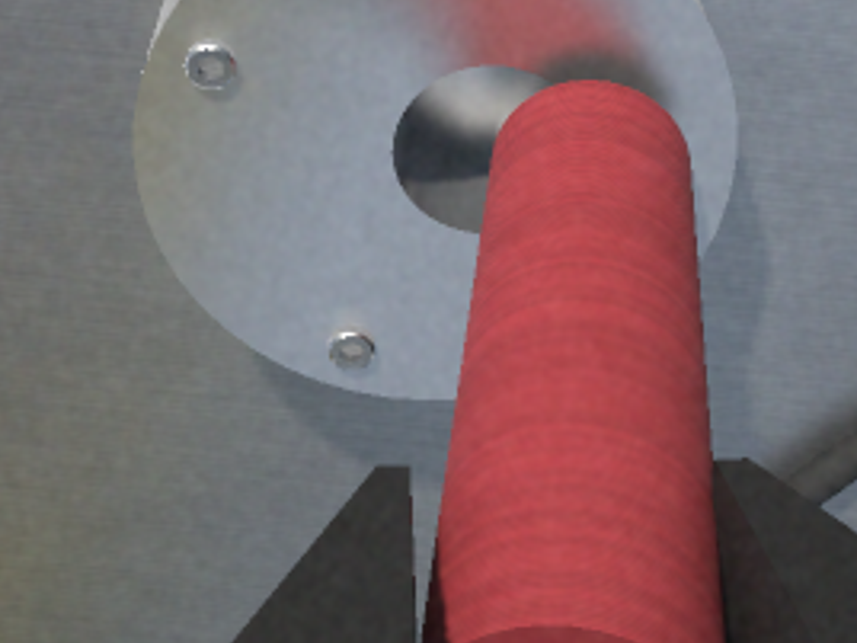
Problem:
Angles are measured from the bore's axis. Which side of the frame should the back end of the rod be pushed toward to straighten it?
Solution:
Right
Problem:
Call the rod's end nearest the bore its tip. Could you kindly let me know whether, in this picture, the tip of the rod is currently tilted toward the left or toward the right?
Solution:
The tip is tilted toward the right.
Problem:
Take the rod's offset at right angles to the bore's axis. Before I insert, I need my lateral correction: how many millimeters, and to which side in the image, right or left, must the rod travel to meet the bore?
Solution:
12.5 mm, left
